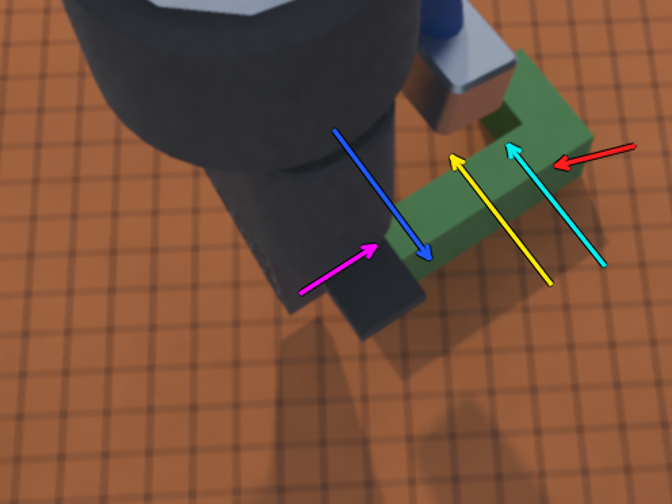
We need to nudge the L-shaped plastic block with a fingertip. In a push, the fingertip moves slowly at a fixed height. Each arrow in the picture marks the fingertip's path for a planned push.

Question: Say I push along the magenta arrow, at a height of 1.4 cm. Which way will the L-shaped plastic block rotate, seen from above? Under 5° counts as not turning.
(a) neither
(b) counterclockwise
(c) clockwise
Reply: a
